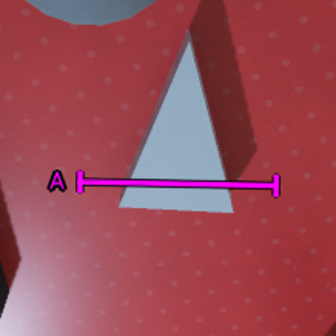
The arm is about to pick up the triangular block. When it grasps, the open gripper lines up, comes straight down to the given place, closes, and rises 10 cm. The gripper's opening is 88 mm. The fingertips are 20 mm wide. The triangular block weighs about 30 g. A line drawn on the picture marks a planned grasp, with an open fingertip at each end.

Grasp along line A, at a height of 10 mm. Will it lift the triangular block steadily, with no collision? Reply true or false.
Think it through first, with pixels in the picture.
Open fingertips: [80, 181] and [276, 185]
Way in: clear.
The fingers overlap it by 6 mm from their tips.
Width at the pads: 50 mm
Once gripped, the pads press on it about 10° from head-on.
Weight: about 30 g
Center of mass: [180, 149], 18 mm horizontally from the middle of where it's gripped
The pads can hold that.
Answer: true
